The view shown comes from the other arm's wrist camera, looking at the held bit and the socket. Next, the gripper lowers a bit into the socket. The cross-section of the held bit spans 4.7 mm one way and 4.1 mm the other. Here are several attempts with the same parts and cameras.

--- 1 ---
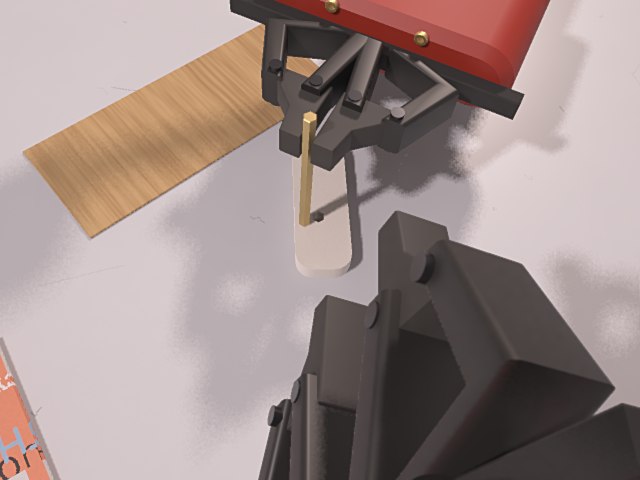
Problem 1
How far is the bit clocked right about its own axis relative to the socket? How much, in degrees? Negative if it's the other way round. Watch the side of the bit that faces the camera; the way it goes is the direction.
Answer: -5
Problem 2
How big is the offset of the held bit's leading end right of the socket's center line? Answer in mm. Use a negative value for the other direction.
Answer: -5
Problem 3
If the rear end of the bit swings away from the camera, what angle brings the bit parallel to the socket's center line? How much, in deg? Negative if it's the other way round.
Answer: 0
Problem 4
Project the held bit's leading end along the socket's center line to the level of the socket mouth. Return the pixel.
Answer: (304, 222)

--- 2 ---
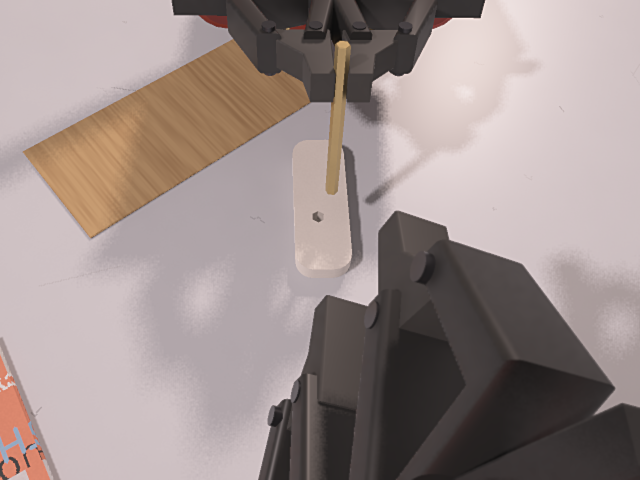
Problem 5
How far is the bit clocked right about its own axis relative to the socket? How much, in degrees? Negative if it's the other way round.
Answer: 18
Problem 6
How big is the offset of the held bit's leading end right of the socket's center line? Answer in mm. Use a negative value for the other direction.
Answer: 4
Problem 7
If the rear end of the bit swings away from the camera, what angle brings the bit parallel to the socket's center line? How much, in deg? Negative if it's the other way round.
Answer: -10
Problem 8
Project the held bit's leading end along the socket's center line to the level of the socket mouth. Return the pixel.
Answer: (328, 215)

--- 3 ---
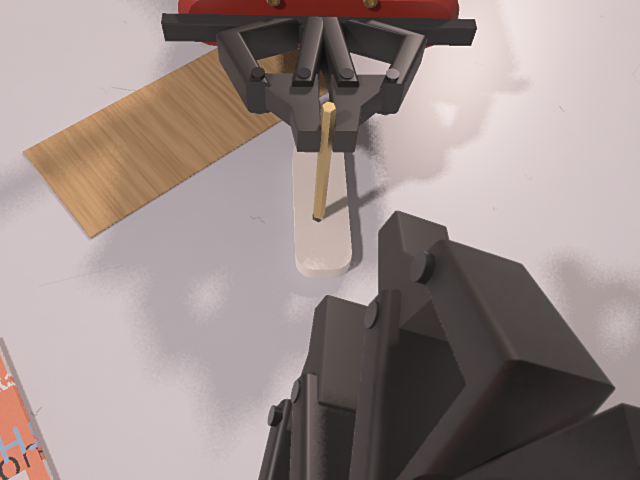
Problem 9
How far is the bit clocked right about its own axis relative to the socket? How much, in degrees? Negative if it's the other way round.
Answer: 10
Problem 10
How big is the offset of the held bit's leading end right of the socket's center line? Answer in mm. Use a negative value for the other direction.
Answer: 0
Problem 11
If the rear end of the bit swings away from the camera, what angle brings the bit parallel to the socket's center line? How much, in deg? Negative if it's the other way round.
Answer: 0
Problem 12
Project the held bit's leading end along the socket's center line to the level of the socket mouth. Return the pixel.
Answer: (318, 216)

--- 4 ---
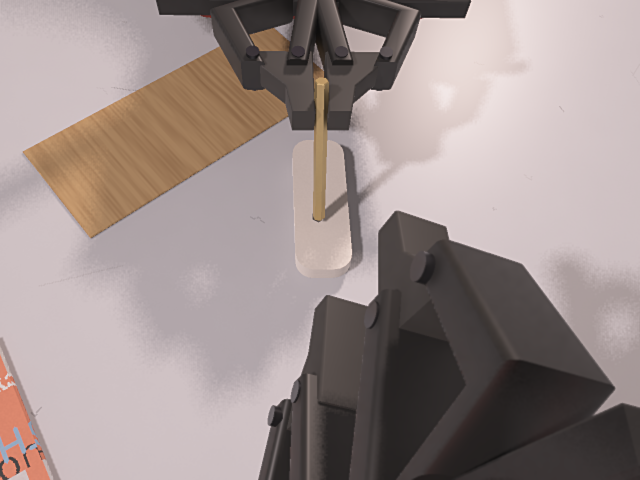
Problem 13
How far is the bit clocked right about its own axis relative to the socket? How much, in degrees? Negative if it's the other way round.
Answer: 17
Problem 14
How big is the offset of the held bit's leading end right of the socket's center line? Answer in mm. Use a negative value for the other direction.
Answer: 0
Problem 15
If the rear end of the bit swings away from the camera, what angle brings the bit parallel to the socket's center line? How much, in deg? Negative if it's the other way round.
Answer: -12
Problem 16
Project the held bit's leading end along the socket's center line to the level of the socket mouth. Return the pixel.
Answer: (318, 220)

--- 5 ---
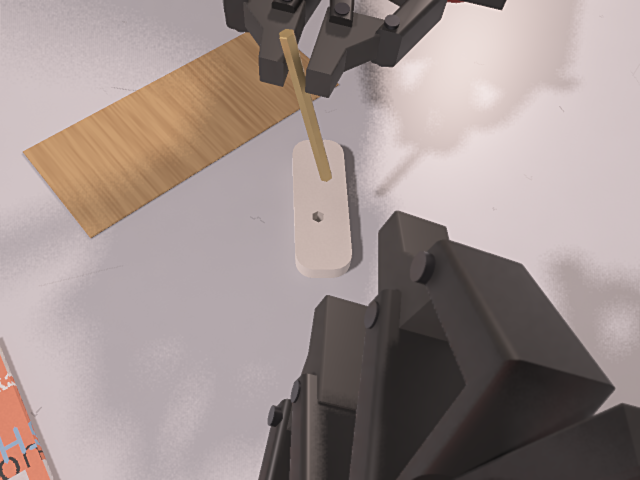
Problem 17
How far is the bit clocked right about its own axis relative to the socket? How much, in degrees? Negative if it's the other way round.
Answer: 2
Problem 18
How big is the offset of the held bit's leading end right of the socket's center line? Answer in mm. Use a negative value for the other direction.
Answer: 2
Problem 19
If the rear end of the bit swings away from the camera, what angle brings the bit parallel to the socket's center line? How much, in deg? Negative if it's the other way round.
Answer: -4
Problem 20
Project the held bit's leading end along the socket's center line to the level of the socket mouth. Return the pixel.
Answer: (322, 216)

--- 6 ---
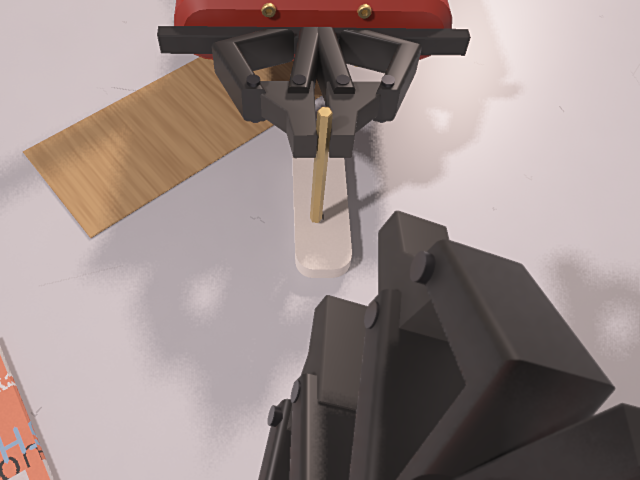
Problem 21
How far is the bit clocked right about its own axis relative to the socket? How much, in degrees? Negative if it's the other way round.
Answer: 20
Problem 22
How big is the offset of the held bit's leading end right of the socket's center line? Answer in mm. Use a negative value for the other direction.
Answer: -1
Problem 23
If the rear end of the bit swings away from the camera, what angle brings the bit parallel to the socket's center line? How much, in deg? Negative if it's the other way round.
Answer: 0
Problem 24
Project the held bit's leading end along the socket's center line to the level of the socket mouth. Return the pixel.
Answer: (315, 221)

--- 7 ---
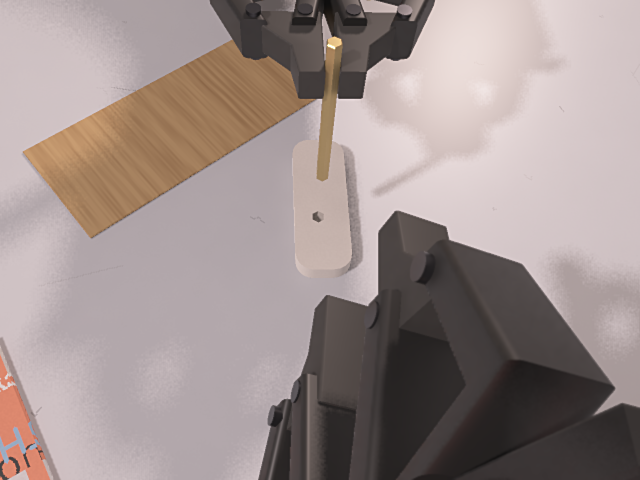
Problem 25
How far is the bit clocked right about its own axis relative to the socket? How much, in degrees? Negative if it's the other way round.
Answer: 0
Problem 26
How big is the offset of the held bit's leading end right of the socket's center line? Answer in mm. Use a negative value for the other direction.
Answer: 0
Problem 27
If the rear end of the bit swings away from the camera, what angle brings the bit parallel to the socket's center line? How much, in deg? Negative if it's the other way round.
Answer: 0
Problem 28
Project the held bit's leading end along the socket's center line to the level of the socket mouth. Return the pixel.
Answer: (318, 216)

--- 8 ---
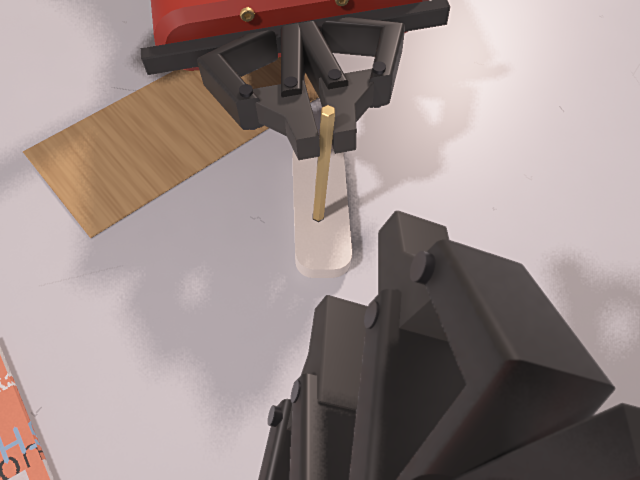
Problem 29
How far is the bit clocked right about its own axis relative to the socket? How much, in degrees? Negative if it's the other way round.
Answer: 0
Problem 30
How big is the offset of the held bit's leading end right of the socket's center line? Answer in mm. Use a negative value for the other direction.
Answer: 0
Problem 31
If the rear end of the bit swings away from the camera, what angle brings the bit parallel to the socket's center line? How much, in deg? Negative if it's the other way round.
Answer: 0
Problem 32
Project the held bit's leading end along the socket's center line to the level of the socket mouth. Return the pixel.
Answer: (318, 216)
